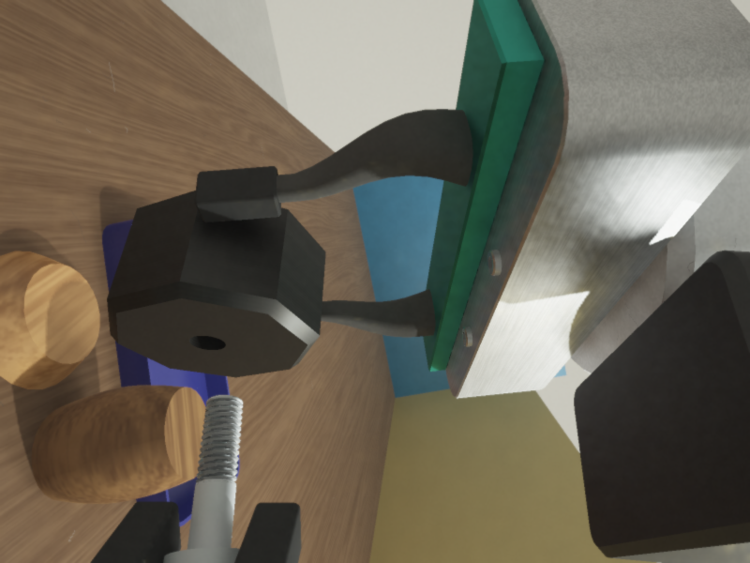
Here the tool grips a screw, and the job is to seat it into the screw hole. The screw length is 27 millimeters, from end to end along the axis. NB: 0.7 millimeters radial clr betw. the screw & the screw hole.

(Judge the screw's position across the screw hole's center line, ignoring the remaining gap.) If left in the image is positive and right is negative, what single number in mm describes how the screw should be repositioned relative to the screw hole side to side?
+5 mm
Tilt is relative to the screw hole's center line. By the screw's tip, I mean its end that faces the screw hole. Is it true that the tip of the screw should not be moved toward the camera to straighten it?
No
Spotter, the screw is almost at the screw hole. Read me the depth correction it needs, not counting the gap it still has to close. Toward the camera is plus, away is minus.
-19 mm
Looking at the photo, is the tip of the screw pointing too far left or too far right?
It's pointing too far left.
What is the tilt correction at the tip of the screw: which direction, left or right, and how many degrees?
Right, 3°
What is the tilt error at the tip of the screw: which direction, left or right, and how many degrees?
Left, 3°
